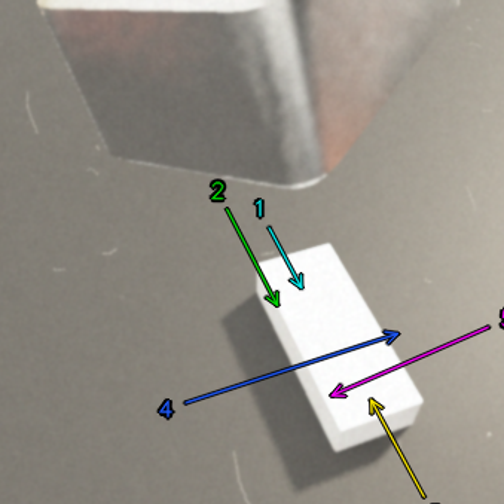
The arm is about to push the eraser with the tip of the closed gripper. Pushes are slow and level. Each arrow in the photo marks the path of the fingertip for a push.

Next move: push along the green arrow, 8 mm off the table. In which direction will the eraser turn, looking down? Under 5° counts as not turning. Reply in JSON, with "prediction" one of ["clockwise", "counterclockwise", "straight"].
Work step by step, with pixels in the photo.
The push goes from (226, 208) to (277, 305).
In the photo, it goes mostly down.
The center of mass is at (331, 341).
The push's line passes left of the center of mass.
Pushing down, left of the center of mass, turns it counterclockwise.
Answer: {"prediction": "counterclockwise"}
